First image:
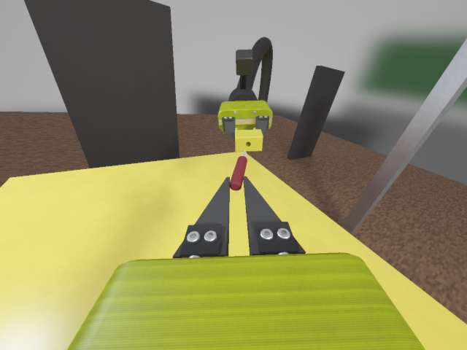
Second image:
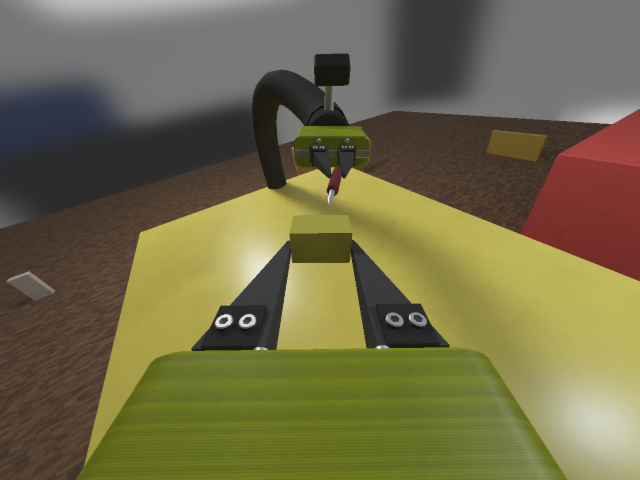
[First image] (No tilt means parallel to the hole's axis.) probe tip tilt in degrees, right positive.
9
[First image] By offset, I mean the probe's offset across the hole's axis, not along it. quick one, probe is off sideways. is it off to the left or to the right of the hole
to the left
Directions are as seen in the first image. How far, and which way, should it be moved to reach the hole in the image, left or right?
4.5 mm right
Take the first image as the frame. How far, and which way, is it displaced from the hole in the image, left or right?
4.5 mm left
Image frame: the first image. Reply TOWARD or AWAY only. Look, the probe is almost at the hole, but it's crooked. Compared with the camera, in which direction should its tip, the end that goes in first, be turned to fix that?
TOWARD
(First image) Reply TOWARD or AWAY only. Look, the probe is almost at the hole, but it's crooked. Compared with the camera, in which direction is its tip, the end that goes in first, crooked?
AWAY
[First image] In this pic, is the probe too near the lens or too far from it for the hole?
Too near
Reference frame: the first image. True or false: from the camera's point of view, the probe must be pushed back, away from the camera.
True
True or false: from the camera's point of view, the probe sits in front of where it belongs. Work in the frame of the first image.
True
